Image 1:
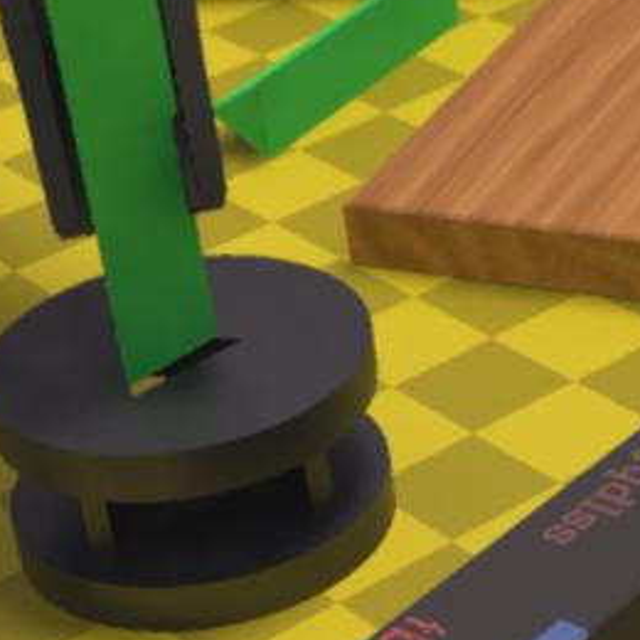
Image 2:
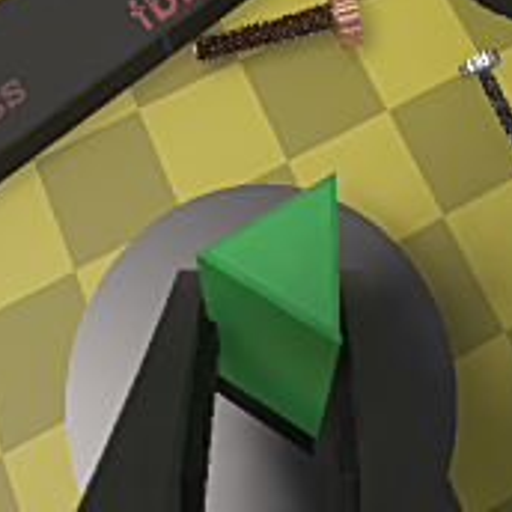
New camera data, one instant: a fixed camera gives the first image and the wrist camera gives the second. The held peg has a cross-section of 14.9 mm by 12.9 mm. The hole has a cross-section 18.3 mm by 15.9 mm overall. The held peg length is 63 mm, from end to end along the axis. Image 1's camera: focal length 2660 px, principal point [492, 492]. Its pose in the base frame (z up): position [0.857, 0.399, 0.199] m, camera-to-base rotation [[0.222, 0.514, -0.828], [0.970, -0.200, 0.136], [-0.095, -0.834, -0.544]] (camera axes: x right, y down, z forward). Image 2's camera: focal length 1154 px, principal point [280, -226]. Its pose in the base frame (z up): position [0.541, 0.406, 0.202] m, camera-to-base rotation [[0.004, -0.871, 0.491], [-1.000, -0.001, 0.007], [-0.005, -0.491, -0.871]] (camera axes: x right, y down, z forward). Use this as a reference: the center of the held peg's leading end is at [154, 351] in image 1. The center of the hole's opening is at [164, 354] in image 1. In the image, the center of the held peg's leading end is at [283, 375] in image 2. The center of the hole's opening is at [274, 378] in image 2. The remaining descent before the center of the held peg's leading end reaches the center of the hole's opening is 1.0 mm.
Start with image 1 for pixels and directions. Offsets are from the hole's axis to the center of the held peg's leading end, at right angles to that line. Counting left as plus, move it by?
-1.2 mm

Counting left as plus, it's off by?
1.2 mm

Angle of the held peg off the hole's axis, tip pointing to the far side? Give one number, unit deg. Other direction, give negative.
7
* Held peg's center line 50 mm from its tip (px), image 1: [86, 19]
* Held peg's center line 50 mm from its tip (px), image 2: [288, 286]
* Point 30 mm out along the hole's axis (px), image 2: [271, 369]
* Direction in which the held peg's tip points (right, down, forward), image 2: [-0.01, 0.59, 0.80]
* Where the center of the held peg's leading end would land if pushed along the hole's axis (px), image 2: [283, 375]
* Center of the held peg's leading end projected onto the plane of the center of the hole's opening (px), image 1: [155, 358]

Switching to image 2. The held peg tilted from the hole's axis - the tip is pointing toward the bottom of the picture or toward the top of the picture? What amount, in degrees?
Down, 7°

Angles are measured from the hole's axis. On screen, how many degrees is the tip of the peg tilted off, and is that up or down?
7°, down
